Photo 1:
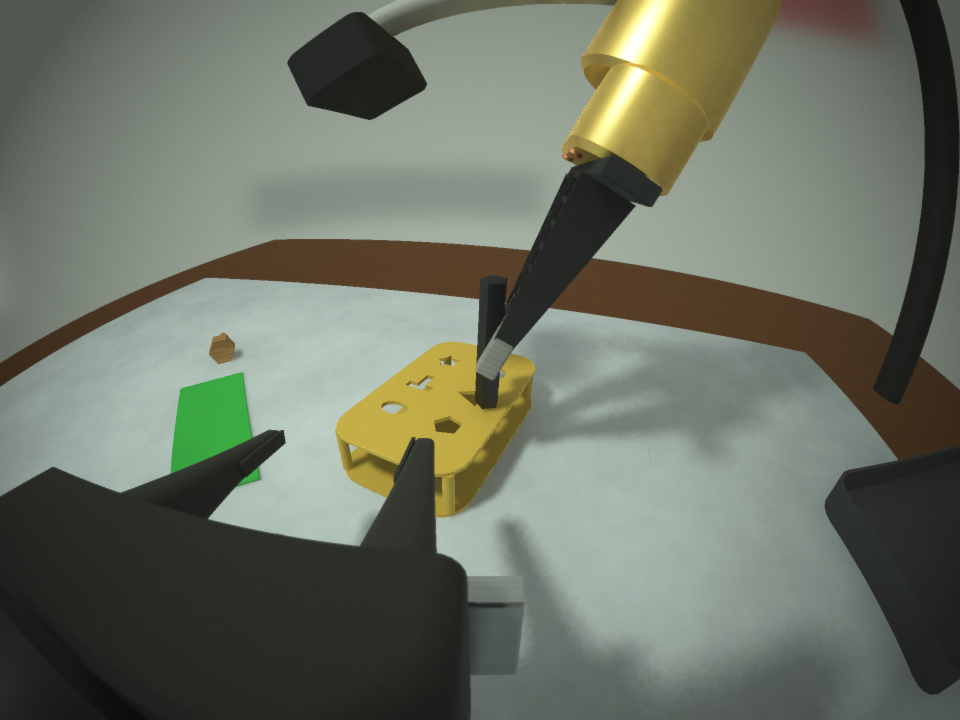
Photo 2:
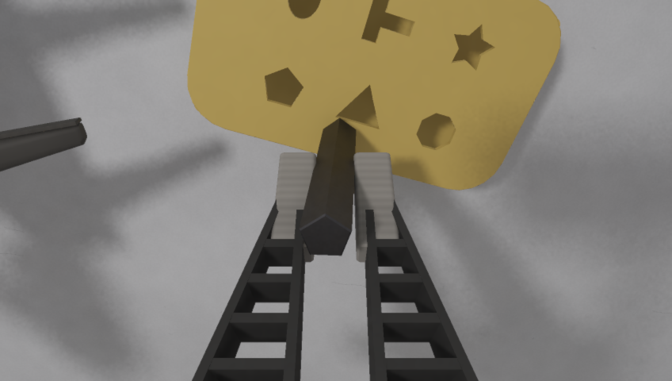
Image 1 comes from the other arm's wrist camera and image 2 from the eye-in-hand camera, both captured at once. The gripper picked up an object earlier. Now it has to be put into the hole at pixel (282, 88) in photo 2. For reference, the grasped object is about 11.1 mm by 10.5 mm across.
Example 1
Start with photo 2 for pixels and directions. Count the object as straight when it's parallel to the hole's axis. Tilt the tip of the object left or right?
Left

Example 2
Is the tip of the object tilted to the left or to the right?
The tip is tilted to the right.

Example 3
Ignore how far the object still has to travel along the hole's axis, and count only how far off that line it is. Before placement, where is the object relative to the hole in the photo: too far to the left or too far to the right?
It's too far to the right.

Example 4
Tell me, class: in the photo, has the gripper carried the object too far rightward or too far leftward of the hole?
It has carried it too far rightward.

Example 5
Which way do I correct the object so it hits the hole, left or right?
left

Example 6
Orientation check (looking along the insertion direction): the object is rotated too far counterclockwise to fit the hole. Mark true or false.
True

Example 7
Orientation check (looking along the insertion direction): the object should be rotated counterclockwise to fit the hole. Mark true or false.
False

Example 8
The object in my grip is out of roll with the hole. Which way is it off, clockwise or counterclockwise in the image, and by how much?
Counterclockwise, by 16°.

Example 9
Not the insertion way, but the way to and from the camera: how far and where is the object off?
11.4 mm too far from the camera

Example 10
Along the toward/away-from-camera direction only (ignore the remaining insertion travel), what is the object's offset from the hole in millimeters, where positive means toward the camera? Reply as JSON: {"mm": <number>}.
{"mm": -11.4}

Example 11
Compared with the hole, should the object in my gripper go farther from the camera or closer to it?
It should go closer to the camera.
